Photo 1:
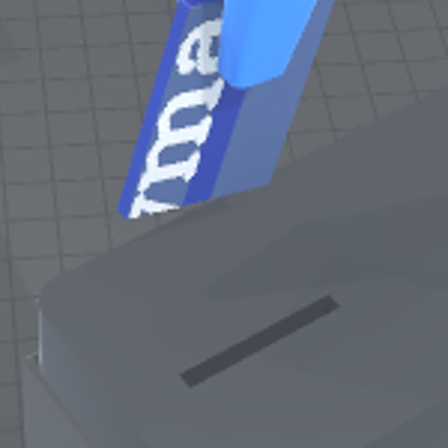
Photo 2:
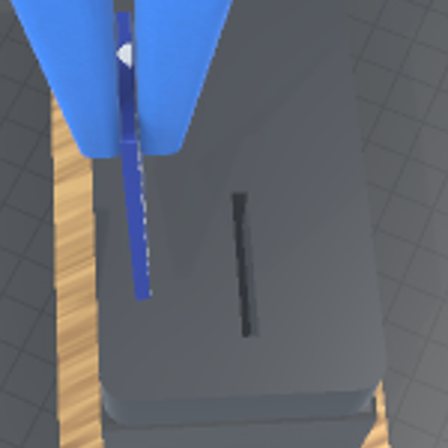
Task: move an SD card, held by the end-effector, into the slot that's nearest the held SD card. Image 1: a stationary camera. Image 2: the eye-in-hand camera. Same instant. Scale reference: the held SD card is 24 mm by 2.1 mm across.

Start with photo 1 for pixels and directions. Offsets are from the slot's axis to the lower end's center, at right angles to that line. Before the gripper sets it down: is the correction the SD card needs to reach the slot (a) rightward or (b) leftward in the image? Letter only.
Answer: a

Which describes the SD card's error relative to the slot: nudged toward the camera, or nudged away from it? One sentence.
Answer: It's nudged away from the camera.

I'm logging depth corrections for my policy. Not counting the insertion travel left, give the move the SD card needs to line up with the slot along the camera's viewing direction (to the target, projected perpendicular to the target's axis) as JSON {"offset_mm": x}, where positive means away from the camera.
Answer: {"offset_mm": -12.4}

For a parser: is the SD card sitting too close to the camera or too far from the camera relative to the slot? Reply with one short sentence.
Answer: It is too far from the camera.

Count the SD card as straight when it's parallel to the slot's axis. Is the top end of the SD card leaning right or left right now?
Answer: Right

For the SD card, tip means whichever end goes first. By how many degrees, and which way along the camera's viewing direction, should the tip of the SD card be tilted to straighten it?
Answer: 12° away from the camera

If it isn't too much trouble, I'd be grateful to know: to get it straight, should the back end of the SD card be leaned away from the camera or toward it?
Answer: Toward
